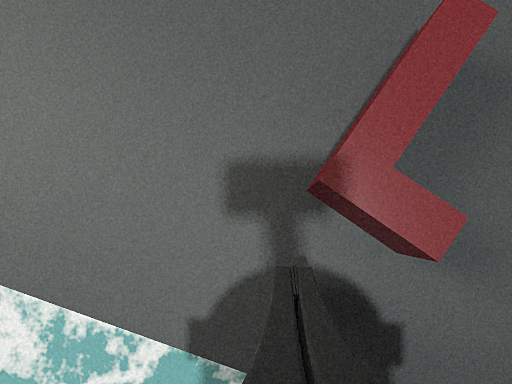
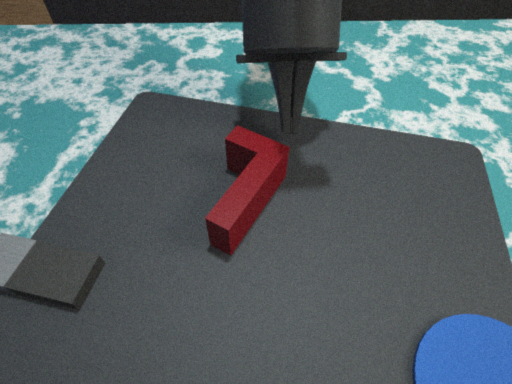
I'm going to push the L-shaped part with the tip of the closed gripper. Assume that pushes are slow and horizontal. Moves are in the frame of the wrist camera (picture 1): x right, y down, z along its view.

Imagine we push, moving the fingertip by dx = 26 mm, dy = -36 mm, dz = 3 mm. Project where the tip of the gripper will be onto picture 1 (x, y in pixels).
(357, 186)

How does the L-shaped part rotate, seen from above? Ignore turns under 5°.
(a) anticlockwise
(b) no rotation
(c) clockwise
b
